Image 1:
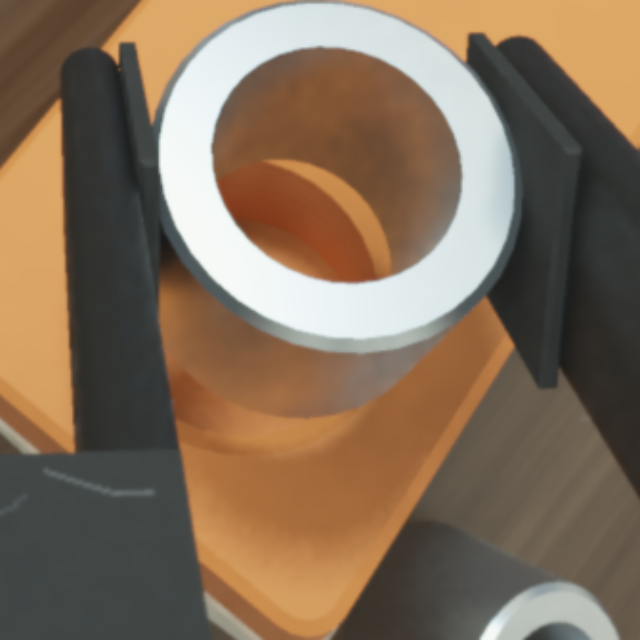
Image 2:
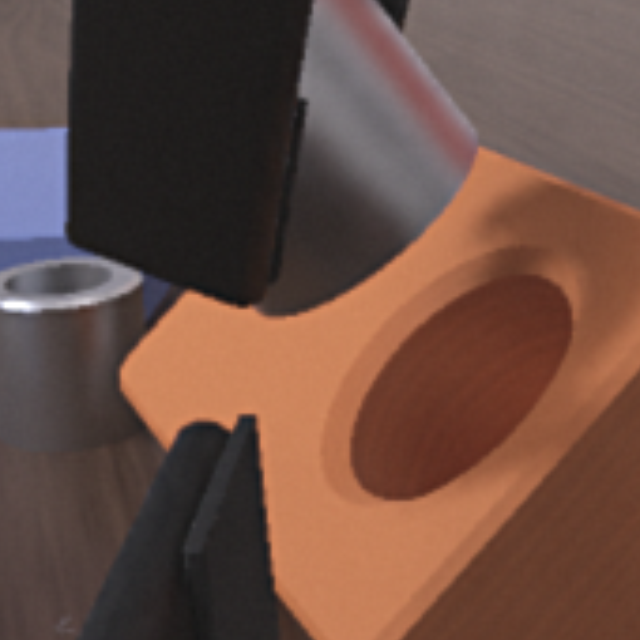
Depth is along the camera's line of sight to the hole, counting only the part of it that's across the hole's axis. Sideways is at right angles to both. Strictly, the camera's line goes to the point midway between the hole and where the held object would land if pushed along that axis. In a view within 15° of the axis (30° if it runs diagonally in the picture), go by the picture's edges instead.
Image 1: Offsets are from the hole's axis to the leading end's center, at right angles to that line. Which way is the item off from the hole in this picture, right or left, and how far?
Right, 4 mm
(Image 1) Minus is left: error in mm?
4 mm
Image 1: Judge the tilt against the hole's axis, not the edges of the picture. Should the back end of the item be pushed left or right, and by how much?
Left, 6°
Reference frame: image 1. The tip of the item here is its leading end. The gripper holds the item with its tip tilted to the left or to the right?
The tip is tilted to the left.
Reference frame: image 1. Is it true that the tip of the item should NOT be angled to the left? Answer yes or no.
yes
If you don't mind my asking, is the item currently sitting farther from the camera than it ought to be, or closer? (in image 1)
closer
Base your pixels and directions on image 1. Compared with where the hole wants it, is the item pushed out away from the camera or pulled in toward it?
Pulled in
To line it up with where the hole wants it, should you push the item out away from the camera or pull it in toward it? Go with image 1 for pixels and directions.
Push out
